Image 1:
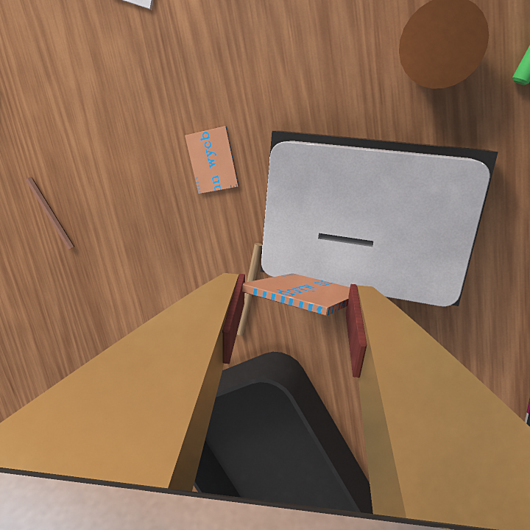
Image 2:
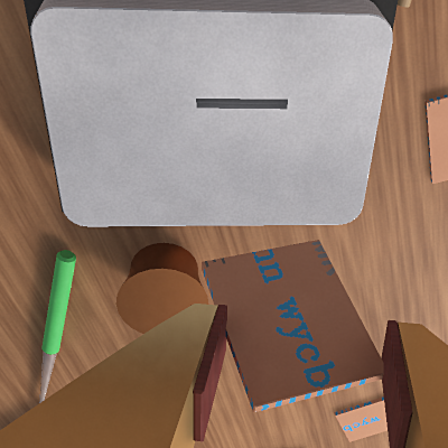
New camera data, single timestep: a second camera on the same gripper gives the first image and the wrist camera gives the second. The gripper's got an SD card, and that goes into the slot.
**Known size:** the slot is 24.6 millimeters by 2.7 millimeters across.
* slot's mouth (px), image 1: x=345, y=239
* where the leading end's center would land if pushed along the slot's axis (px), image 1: x=346, y=236
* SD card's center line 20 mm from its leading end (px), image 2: x=297, y=334
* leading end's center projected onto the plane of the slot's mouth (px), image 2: x=241, y=110

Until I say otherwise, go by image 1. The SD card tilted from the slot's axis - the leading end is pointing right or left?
right
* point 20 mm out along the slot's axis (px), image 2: x=247, y=138

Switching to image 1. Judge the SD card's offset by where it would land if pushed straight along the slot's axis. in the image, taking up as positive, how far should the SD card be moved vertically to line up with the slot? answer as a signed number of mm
-1.8 mm
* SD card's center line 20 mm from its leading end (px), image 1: x=301, y=292
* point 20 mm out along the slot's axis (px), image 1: x=340, y=251

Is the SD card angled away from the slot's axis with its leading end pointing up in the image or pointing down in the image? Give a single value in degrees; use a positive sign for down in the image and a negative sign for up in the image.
+12
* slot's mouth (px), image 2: x=242, y=103
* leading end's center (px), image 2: x=261, y=253
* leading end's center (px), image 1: x=327, y=284
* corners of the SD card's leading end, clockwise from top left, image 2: x=201, y=261, x=318, y=238, x=317, y=246, x=201, y=268

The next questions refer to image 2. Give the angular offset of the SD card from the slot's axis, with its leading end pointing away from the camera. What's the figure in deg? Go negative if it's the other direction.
-13
